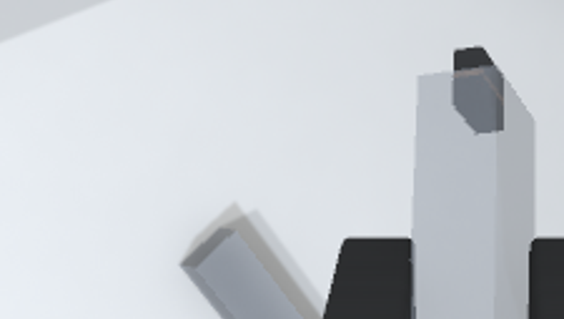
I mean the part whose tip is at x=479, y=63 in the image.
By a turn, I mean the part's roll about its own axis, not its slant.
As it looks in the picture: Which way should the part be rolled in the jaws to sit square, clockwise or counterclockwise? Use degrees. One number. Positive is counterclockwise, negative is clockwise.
-19

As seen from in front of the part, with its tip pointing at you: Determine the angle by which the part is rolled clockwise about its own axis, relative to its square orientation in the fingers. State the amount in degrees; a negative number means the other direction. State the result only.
+19

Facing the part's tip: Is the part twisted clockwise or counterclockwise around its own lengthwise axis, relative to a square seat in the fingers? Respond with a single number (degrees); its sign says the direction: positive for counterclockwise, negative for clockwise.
-19
